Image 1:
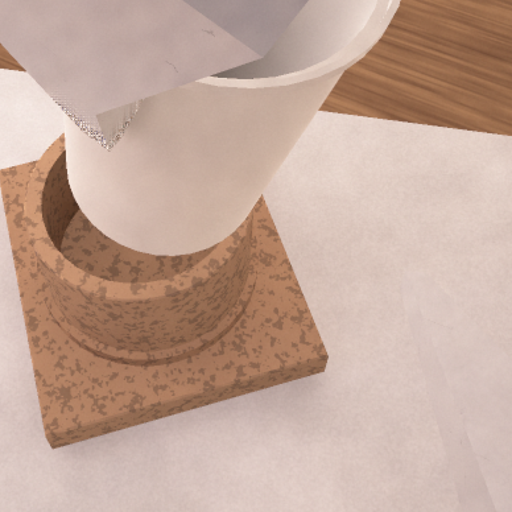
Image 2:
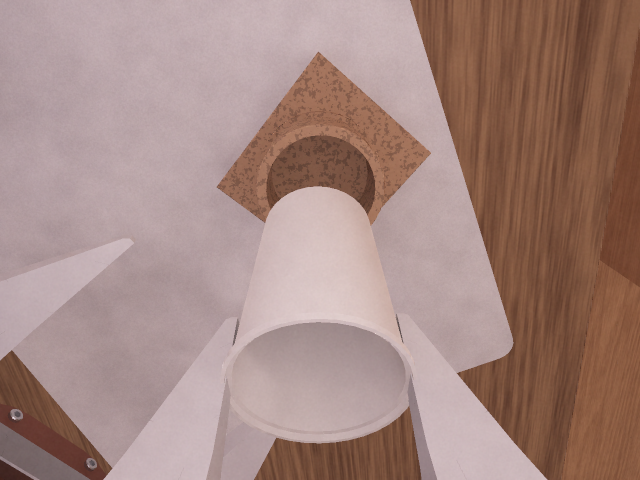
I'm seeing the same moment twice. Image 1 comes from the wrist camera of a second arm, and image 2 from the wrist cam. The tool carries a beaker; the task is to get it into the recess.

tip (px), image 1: [164, 163]
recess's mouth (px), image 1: [138, 194]
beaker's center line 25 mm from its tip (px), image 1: [181, 100]
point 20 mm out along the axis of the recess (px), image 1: [130, 144]
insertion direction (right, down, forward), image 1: [0.07, 0.59, 0.81]
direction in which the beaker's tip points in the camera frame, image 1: [-0.11, 0.47, 0.88]
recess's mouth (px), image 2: [320, 190]
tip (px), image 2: [317, 233]
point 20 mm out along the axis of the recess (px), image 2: [321, 205]
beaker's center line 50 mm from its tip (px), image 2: [318, 334]
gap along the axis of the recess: 22.8 mm
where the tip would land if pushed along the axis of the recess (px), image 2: [316, 214]
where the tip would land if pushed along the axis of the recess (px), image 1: [169, 220]
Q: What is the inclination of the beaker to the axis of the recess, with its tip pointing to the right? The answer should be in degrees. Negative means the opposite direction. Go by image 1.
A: -9
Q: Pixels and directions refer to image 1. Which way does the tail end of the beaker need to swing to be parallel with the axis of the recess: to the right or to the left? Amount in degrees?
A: left, 9°
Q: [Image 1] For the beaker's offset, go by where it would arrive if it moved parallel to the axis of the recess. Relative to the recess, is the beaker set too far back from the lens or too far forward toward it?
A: Too far forward toward the lens, 8.0 mm.
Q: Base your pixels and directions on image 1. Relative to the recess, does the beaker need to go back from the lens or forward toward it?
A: Back from the lens, 8.0 mm.
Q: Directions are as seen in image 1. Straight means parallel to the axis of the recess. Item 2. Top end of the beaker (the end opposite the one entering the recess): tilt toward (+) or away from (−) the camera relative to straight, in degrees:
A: 9°
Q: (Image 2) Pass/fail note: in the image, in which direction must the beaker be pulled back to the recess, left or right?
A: Right
